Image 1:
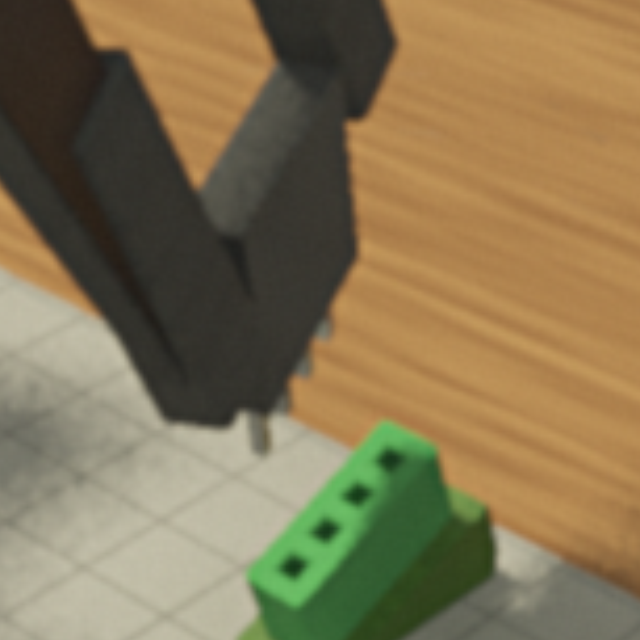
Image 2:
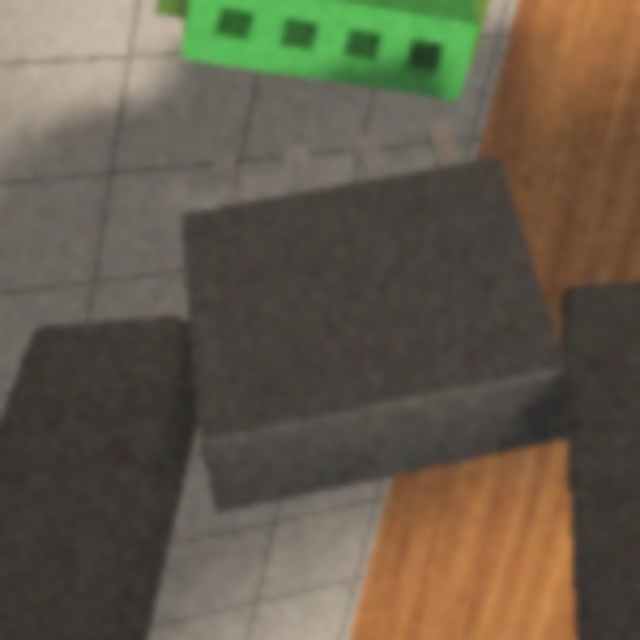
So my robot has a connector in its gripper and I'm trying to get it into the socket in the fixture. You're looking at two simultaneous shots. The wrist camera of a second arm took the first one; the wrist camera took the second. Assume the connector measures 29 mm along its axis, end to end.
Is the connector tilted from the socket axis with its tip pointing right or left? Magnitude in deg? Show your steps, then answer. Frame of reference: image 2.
Tip at (333, 149)
20 mm back along its center line: (371, 337)
If it were straight, that would be at (334, 325)
The difference has a component of 37.6 px right
At about 16.27 px/mm, that's 37.6 / 16.27 = 2.3 mm
Its back end leans asin(2.3 / 20) = 7° that way, so its tip points left
So: 7 degrees left
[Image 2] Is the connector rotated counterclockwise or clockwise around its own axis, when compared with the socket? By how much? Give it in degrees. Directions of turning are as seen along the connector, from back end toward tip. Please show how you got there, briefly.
Across its tip, its midline runs from (214, 170) to (449, 128)
Matched to the socket, that would run from (214, 140) to (446, 158)
So it's rolled about 18° counterclockwise
So: 18 degrees counterclockwise
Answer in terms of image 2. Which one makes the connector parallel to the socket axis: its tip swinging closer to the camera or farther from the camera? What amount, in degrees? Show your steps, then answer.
If it were straight, the connector would be seen about 33° from end-on
It's seen about 37° from end-on
Its back end leans 37 - 33 = 4° farther from the camera, so its tip points closer to the camera
So: 4 degrees farther
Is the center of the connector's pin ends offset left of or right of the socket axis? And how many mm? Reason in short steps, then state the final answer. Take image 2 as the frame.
Tip at (333, 149), socket at (330, 41)
Gap along the axis ≈ 17.8 mm
Pushed straight in, it lands at (332, 27)
Its miss has a component of 2.2 px right
Scale that way ≈ 12.74 px/mm
Offset = 2.2 / 12.74 = 0.2 mm
So: 0.2 mm right
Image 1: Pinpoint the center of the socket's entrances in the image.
(341, 511)
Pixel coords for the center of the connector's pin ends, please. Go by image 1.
(294, 391)
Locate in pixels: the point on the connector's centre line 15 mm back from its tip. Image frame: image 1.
(277, 270)
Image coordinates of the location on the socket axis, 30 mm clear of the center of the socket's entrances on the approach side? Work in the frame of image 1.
(278, 308)
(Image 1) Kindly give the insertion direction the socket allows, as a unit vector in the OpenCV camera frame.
[0.25, 0.52, 0.81]
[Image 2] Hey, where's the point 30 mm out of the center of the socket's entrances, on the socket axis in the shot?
(331, 266)
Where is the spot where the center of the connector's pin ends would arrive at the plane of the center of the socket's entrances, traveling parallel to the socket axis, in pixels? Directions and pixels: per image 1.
(330, 506)
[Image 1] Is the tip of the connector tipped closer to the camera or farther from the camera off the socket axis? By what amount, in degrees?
3 degrees closer
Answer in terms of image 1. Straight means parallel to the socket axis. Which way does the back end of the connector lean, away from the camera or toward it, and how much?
Away from the camera, 3 degrees.
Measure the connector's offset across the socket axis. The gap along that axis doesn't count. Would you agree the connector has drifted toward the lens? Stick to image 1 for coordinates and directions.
No
